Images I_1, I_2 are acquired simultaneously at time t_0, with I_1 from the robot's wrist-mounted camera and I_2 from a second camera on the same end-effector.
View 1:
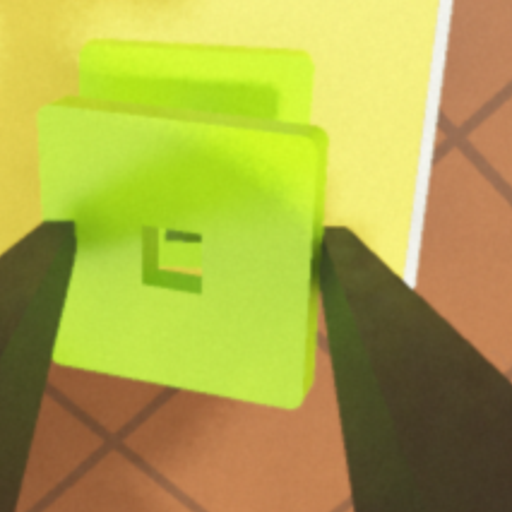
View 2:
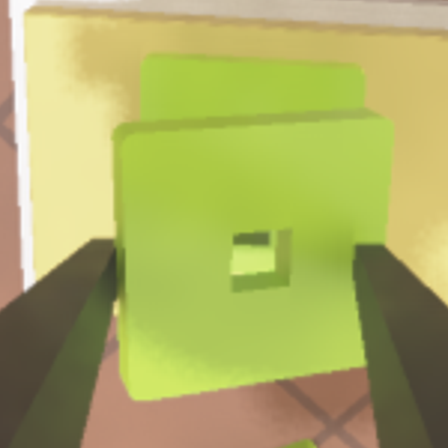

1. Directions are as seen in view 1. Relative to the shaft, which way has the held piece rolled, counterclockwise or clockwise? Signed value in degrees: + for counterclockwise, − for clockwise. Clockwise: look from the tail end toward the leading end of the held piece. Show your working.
Across its leading end, its midline runs from (63,224) to (321,265)
Matched to the shaft, that would run from (63,221) to (321,268)
So it's rolled about 2° counterclockwise
Answer: 2
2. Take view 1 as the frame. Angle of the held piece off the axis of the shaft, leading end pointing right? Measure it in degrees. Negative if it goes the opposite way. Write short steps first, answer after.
Leading end at (188,244)
10 mm back along its center line: (162,268)
If it were straight, that would be at (186,270)
The difference has a component of 23.9 px left
At about 7.0 px/mm, that's 23.9 / 7.0 = 3.4 mm
Its tail end leans asin(3.4 / 10) = 20° that way, so its leading end points right
Answer: 20
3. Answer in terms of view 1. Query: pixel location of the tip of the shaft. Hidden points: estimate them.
(189,220)
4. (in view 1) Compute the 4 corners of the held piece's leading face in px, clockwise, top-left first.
(58,93), (330,126), (313,390), (68,343)
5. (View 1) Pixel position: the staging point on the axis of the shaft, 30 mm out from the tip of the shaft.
(184,299)
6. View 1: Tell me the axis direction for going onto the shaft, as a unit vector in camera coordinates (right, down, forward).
[-0.03, -0.41, 0.91]
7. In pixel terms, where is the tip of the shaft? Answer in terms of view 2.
(248,223)
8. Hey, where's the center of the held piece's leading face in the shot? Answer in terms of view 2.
(247,245)
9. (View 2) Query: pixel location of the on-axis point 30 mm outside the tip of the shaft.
(245,295)
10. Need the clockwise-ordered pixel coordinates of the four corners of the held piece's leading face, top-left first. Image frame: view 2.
(110,122), (376,106), (359,346), (119,383)
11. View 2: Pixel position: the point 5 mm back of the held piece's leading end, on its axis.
(258,256)
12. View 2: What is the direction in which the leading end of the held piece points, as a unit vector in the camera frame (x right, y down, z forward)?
[-0.37, -0.39, 0.84]
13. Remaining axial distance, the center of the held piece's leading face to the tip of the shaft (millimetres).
10.4 mm
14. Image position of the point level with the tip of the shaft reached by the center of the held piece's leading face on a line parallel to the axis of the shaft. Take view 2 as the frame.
(248,223)
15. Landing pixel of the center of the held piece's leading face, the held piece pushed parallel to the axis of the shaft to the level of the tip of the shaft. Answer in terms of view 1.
(189,220)
